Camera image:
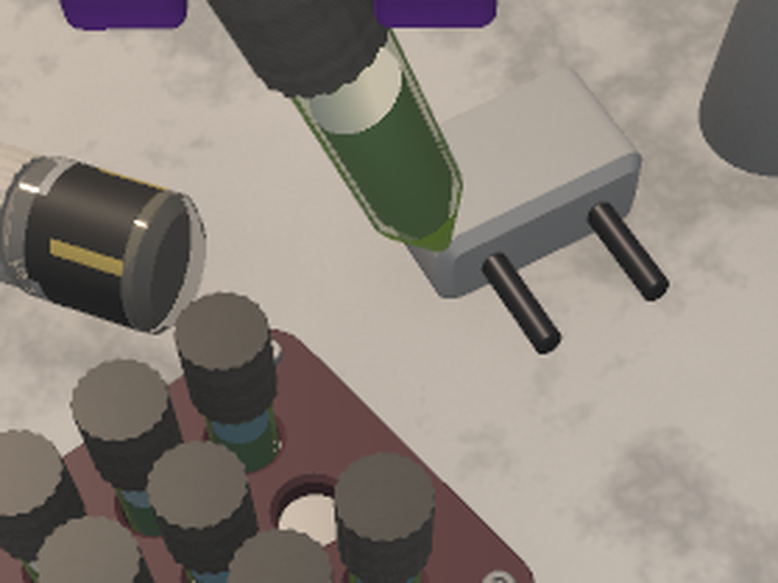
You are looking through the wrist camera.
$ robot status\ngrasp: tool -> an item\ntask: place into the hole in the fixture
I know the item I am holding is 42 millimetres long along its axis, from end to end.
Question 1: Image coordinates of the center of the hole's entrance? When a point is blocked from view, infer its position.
(312, 510)
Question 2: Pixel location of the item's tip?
(440, 241)
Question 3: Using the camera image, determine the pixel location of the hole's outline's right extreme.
(349, 509)
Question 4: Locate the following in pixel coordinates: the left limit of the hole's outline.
(275, 512)
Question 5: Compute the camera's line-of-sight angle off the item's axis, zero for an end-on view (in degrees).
35
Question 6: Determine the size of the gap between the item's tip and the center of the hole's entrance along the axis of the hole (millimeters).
47.6
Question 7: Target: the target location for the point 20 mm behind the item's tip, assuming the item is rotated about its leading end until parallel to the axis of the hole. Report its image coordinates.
(449, 65)
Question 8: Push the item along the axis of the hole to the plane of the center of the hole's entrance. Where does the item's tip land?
(426, 492)
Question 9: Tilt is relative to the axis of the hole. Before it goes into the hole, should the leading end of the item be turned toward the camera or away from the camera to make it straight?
toward
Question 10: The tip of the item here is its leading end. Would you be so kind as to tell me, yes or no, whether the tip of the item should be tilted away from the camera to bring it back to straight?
No
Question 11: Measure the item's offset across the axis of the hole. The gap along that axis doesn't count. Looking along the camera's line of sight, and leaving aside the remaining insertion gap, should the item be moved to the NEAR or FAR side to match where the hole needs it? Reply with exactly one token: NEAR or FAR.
NEAR
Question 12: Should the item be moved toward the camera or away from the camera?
toward the camera
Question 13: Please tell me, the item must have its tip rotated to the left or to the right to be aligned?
To the left.
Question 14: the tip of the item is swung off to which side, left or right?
right
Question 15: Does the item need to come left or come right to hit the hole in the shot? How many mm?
Left, 15.3 mm
